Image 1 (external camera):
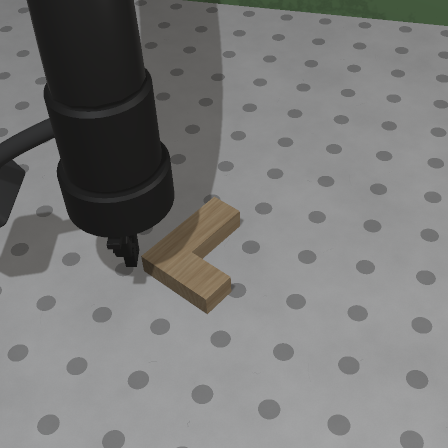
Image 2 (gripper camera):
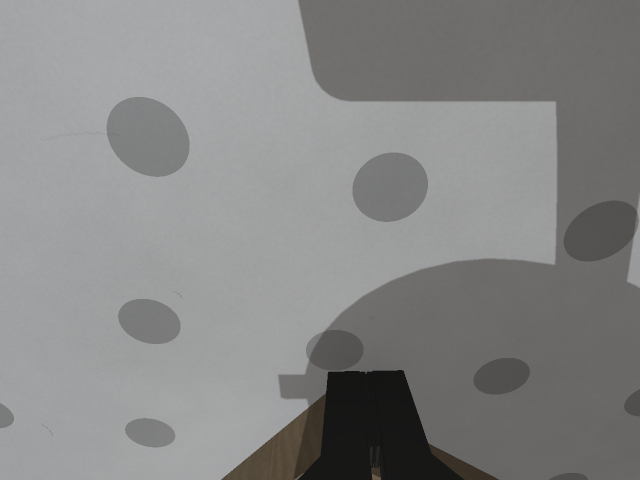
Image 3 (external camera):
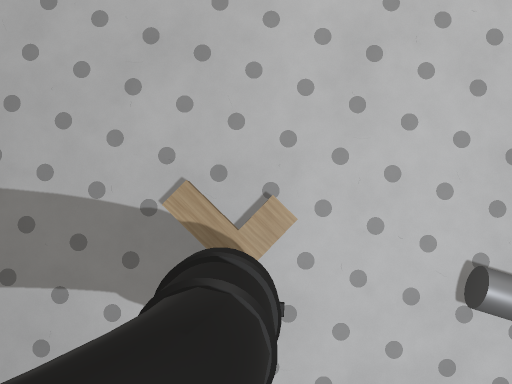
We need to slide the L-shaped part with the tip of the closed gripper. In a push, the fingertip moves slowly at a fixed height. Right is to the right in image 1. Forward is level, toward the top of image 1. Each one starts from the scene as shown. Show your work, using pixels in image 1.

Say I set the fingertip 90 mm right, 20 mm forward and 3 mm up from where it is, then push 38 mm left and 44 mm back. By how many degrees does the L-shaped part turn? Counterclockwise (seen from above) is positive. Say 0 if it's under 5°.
Center of mass: [194, 253]
Path: [239, 235] to [193, 276]
Looking along the push, its line passes 15 mm left of the center of mass.
Pushing on the left turns it clockwise.
Answer: -19

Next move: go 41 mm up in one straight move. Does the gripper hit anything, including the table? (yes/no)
Path of the gripper's tip: [132, 258] to [125, 223]
Height above the table: 5 mm to 46 mm
Nothing is in the way.
Answer: no

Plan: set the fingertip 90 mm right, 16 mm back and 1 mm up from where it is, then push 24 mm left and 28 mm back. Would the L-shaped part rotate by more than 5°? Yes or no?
Center of mass: [194, 253]
Path: [240, 268] to [209, 296]
Looking along the push, its line passes 39 mm left of the center of mass.
Pushing on the left turns it clockwise.
Answer: Yes
